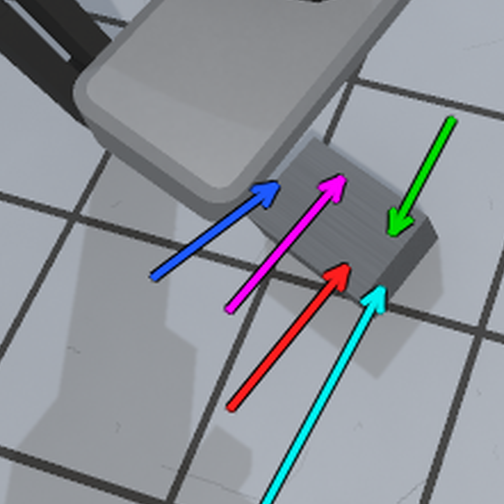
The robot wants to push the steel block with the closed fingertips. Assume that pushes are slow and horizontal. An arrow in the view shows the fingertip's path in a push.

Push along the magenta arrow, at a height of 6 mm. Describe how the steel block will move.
It slides, and turns clockwise by about 45° (seen from above).
